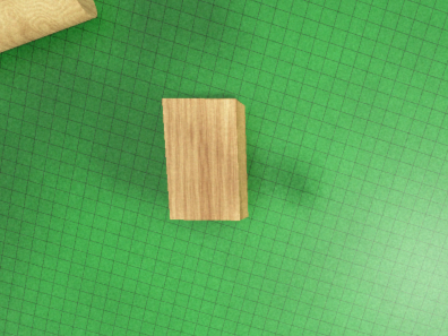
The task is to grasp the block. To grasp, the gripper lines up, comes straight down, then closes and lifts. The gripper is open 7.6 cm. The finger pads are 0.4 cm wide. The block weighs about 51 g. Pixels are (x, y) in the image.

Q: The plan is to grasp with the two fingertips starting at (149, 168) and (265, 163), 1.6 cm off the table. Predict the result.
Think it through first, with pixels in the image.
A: Way in: clear.
The fingers overlap it by 0.9 cm from their tips.
Width at the pads: 4.4 cm
Once gripped, the pads press on it head-on.
Weight: about 51 g
Center of mass: (208, 161), 0.3 cm horizontally from the middle of where it's gripped
The pads can hold that.
Answer: It's held firmly, and lifts cleanly.
